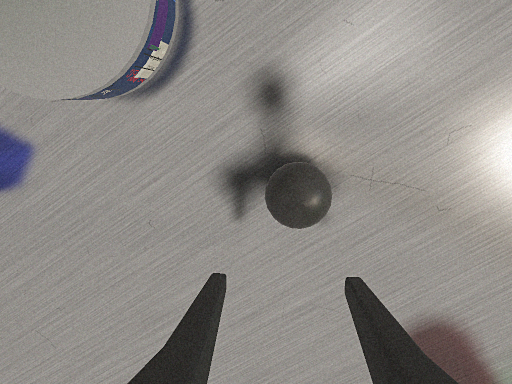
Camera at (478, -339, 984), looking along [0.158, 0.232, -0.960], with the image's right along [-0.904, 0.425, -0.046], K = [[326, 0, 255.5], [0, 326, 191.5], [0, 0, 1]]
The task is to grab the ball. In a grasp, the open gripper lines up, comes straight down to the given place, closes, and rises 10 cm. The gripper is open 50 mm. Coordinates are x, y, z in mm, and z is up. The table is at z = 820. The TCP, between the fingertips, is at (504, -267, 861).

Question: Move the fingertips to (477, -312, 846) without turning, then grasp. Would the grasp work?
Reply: No.

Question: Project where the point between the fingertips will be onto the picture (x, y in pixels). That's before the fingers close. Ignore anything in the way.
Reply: (300, 156)
